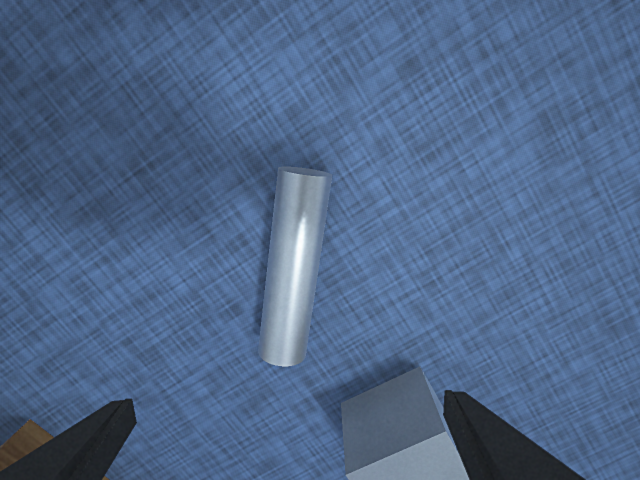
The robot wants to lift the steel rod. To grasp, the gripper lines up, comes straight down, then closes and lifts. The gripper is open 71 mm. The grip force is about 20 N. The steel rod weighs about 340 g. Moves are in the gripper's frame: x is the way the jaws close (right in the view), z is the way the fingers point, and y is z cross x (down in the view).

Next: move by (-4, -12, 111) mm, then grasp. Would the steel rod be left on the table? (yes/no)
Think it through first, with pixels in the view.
Open fingertips: (223, 232) and (371, 227)
Their height above the table: 7 mm
Way in: clear.
The fingers overlap it by 18 mm from their tips.
Width at the pads: 25 mm
Once gripped, the pads press on it about 10° from head-on.
Weight: about 340 g
Center of mass: (292, 267), 17 mm horizontally from the middle of where it's gripped
The pads can hold that.
Answer: no

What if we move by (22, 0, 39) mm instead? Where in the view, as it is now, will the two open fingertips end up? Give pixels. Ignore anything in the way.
(256, 326) and (479, 320)

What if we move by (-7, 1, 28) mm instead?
(154, 348) and (393, 342)

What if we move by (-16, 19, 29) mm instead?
(134, 398) and (361, 392)
